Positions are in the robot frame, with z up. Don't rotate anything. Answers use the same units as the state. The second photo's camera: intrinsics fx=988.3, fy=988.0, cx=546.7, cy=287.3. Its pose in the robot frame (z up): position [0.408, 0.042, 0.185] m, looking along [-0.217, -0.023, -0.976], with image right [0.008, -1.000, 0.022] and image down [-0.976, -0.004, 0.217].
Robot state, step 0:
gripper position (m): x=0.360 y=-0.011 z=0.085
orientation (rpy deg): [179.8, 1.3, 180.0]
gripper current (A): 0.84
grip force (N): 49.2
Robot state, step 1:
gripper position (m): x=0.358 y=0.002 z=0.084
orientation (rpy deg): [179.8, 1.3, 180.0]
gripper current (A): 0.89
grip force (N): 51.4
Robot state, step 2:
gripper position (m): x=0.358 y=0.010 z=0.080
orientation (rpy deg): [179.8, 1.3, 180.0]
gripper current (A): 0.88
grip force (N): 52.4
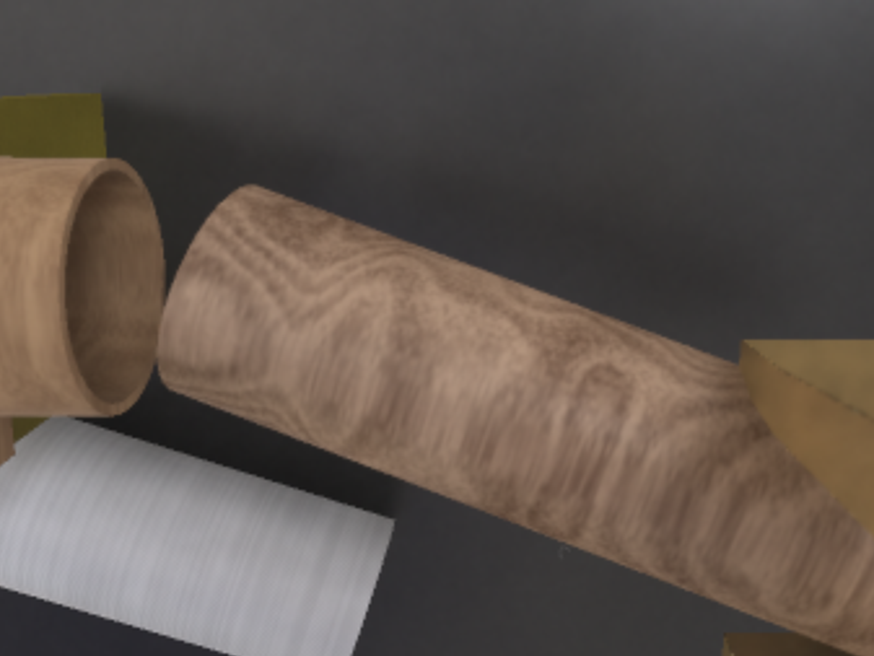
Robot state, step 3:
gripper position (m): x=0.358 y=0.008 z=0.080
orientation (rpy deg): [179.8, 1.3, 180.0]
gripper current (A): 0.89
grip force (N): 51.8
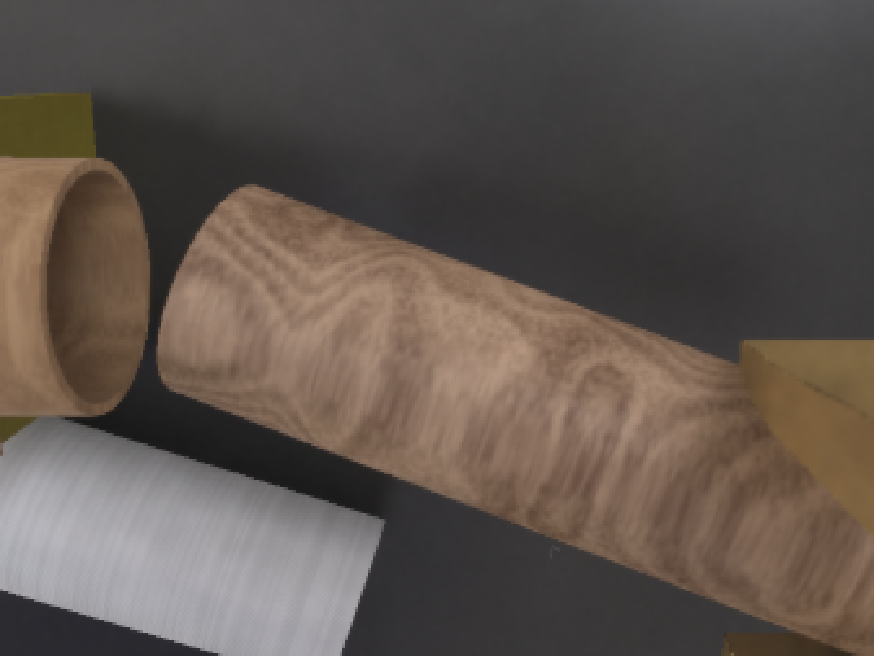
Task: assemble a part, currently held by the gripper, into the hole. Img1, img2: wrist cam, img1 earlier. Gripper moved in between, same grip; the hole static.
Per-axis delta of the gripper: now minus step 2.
x=0.000 y=-0.002 z=0.000
